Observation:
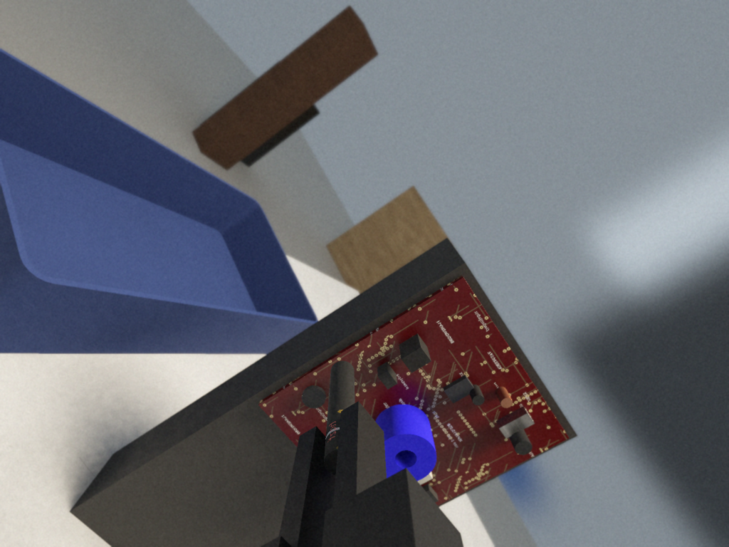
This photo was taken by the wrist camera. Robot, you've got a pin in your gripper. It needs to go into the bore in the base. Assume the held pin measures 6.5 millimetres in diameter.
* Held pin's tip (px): [342, 371]
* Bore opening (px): [405, 459]
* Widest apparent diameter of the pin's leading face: 23 px
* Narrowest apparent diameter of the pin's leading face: 20 px
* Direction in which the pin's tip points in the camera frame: [-0.04, -0.31, 0.95]
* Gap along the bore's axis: 1.6 mm
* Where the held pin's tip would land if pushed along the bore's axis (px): [342, 368]
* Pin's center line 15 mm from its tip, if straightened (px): [339, 404]
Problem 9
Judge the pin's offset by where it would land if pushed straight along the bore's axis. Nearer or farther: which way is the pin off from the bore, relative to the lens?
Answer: Nearer
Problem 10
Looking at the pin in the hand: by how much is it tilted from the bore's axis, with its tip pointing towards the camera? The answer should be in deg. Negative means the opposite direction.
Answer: -1
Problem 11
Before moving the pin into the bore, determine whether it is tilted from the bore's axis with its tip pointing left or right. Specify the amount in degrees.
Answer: Left, 2 degrees
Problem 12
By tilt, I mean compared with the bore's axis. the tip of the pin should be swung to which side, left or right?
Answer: right
